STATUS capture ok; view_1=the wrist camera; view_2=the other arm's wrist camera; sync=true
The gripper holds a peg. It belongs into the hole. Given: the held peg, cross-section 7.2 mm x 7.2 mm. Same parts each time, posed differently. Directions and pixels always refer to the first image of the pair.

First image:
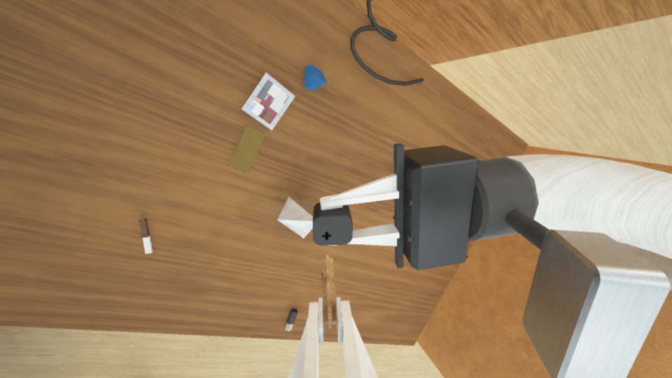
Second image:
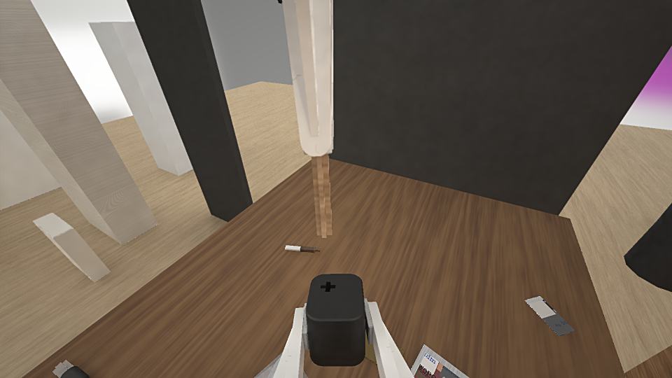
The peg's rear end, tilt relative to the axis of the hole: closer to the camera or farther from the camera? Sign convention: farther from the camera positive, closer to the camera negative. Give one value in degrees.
0
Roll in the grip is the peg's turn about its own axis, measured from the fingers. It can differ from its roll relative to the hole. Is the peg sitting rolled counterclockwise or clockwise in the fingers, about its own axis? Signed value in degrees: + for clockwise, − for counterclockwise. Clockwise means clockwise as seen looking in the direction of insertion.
0
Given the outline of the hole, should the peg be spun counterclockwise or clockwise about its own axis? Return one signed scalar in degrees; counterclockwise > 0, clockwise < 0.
0
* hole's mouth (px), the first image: (326, 235)
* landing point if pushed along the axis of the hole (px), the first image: (326, 235)
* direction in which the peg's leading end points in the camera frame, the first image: [-0.06, -0.37, 0.93]
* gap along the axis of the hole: 29.6 mm

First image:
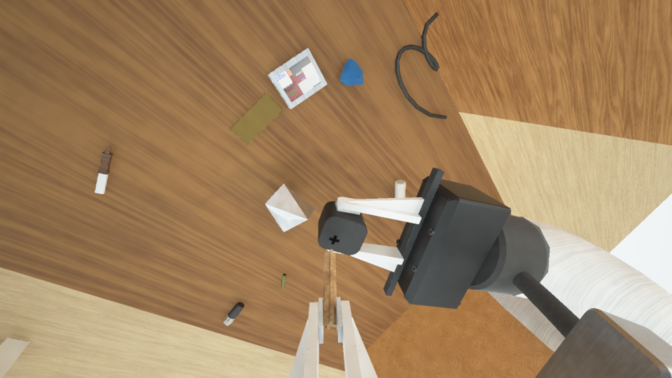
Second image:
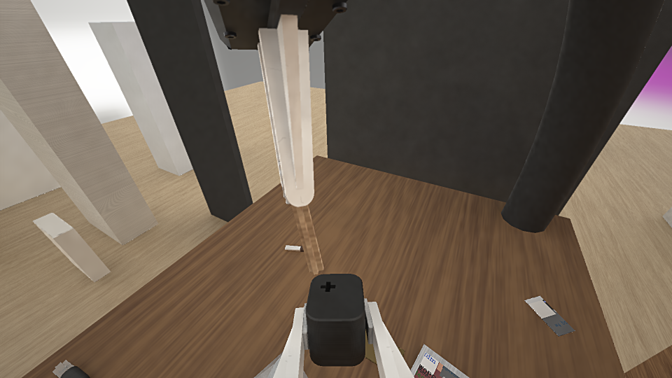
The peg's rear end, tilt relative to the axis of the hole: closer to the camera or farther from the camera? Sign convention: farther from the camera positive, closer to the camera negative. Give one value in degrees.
+8
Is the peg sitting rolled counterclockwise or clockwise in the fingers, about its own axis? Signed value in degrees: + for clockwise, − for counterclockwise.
+20
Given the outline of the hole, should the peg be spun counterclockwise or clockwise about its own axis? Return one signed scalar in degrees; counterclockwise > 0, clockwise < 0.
0
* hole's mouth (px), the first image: (334, 240)
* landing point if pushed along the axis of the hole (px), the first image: (329, 245)
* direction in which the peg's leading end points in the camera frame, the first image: [-0.02, -0.49, 0.87]
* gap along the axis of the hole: 8.8 mm
